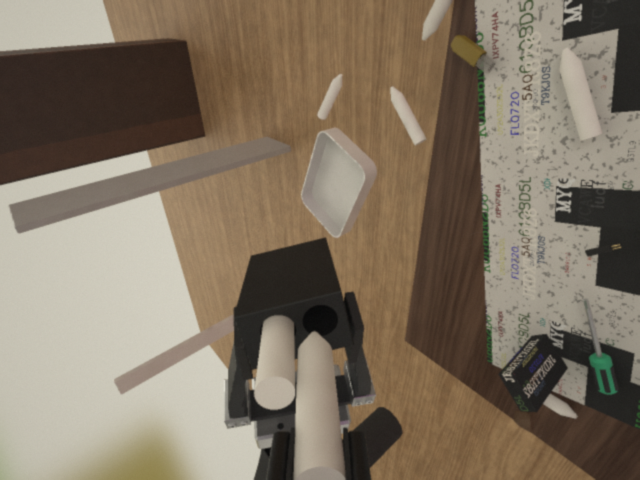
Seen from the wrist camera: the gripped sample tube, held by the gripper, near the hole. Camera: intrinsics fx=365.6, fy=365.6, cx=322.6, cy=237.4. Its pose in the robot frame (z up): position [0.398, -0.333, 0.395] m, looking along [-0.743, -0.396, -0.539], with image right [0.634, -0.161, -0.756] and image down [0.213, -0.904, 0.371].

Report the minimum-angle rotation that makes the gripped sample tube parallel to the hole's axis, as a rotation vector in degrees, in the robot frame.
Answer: [0, 2, -1]

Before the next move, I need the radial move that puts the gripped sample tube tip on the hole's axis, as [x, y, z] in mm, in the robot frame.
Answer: [2.1, 5.6, -3.8]

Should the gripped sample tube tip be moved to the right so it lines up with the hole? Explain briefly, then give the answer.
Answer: Tip at (314,335), hole at (320,320)
Gap along the axis ≈ 3.0 mm
Pushed straight in, it lands at (313,331)
Its miss has a component of 7.7 px to the left
Scale that way ≈ 1.97 px/mm
Offset = 7.7 / 1.97 = 3.9 mm
Answer: Yes

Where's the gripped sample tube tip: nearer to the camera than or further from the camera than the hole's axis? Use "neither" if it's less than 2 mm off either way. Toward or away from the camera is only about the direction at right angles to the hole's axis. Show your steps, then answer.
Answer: Tip at (314,335), hole at (320,320)
Gap along the axis ≈ 3.0 mm
Pushed straight in, it lands at (313,331)
Its miss has a component of 10.0 px further from the camera
Scale that way ≈ 1.71 px/mm
Offset = 10.0 / 1.71 = 5.8 mm
Answer: Further

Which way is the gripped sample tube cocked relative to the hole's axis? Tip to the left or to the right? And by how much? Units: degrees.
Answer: Right, 2 deg
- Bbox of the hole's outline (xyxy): [302, 304, 338, 336]
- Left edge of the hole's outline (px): (302,323)
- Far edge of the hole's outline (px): (322,335)
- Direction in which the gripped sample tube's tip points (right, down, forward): [-0.04, -0.32, 0.95]
